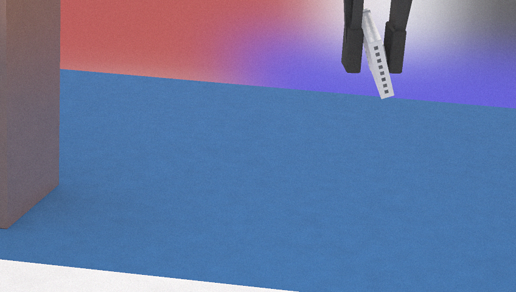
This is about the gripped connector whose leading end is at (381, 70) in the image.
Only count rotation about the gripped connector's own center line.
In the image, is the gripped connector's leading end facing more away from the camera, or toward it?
toward
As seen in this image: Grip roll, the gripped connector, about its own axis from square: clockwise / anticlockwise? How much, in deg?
anticlockwise, 19°
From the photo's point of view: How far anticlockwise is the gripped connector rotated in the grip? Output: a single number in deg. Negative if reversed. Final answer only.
19
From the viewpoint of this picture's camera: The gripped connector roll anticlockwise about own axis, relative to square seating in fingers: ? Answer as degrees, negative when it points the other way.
19
